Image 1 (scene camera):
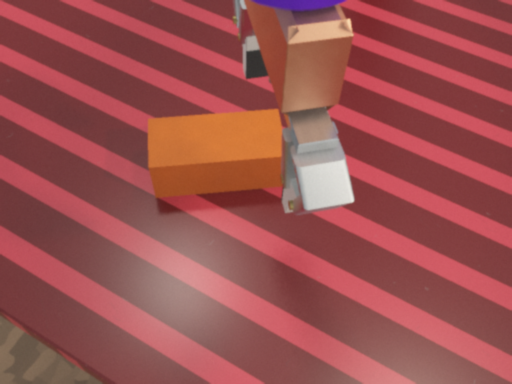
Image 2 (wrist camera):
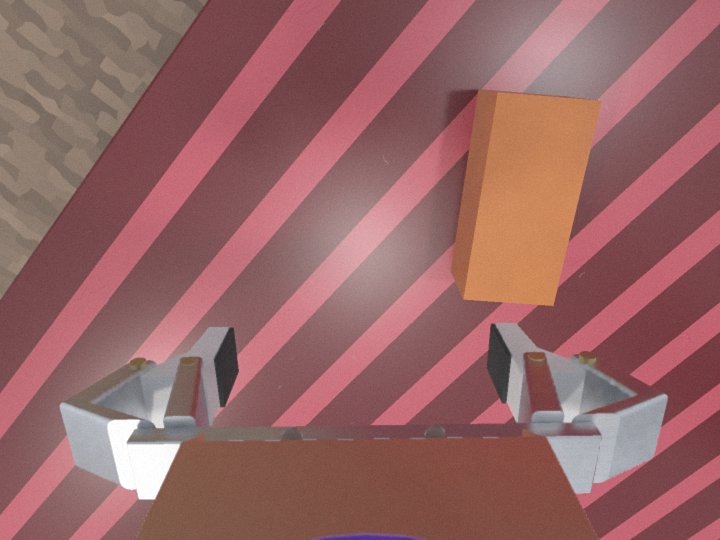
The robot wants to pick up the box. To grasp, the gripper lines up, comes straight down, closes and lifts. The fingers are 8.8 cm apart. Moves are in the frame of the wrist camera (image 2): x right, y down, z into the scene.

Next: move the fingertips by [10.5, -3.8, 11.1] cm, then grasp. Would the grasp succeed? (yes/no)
no

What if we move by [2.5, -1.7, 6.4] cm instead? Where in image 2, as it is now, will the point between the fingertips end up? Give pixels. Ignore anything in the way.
[414, 291]

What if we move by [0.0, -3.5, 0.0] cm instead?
[362, 247]

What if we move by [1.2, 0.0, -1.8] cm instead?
[401, 356]

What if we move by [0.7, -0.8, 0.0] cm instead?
[383, 325]

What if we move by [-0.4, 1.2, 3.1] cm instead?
[352, 365]

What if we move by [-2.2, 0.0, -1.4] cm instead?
[293, 354]

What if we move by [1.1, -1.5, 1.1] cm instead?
[393, 303]

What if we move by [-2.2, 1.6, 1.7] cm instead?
[304, 383]
